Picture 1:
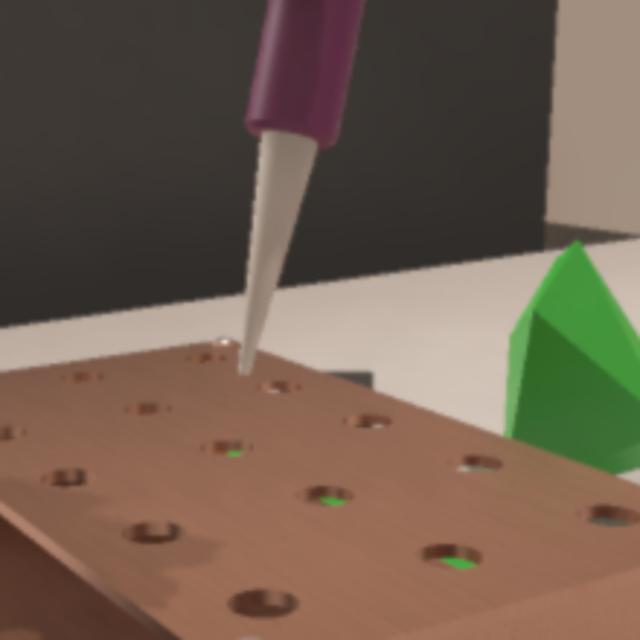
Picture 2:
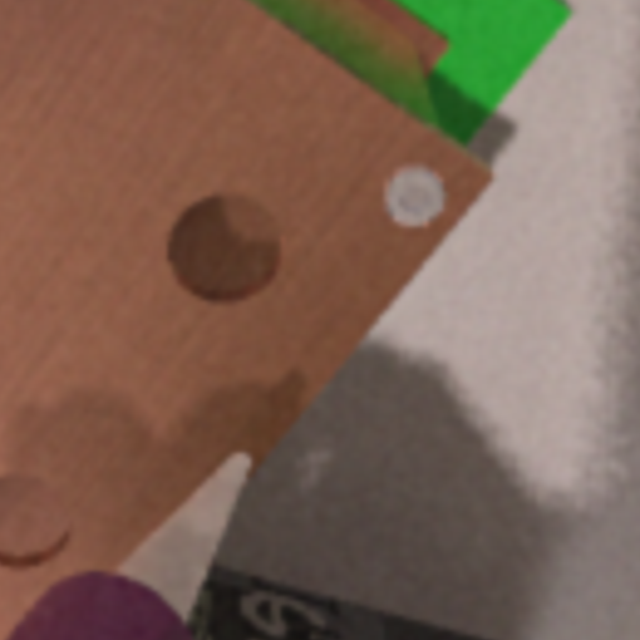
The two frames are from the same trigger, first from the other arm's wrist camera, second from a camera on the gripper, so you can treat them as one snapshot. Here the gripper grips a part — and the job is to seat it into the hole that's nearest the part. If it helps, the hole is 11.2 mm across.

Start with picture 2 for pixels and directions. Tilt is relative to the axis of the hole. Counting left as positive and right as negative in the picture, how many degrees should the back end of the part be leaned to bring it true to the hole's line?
-18.1°
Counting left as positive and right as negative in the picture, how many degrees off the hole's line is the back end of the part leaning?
18.1°
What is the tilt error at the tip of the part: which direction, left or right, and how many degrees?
Right, 18.1°
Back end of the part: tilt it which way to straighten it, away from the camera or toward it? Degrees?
Away from the camera, 7.2°
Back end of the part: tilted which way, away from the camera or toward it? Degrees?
Toward the camera, 7.2°
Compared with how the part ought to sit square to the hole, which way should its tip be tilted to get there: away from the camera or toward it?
Toward it
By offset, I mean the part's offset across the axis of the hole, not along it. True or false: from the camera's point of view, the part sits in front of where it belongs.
False
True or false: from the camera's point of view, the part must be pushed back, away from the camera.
False
